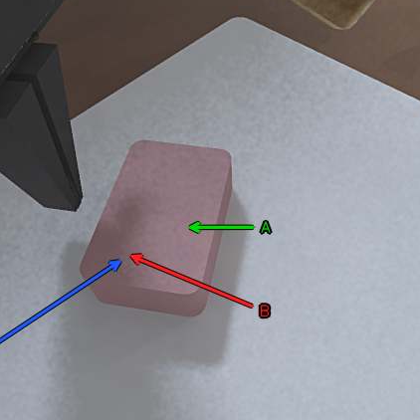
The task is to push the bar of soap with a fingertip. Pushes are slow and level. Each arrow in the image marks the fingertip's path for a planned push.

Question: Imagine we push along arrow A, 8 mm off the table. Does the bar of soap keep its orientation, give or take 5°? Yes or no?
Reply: Yes
